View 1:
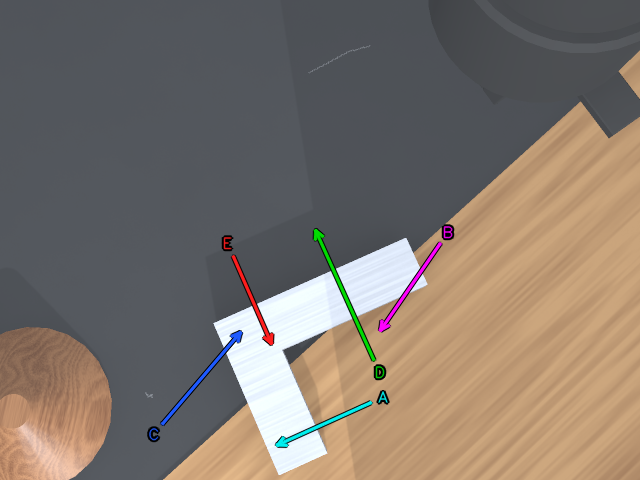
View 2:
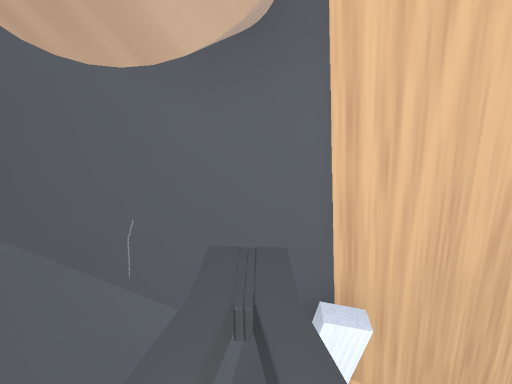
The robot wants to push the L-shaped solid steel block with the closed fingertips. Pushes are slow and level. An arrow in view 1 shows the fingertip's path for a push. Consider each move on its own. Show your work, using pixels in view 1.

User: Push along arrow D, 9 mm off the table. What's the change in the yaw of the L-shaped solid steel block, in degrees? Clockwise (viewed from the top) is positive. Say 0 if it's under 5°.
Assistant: Center of mass: [307, 340]
Path: [373, 359] to [315, 230]
Looking along the push, its line passes 27 mm right of the center of mass.
Pushing on the right turns it counterclockwise.
Answer: -50

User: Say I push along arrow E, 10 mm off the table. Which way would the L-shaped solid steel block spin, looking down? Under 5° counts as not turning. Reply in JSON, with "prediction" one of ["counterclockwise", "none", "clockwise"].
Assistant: Center of mass: [307, 340]
Path: [233, 256] to [271, 343]
Looking along the push, its line passes 17 mm right of the center of mass.
Pushing on the right turns it counterclockwise.
Answer: {"prediction": "counterclockwise"}
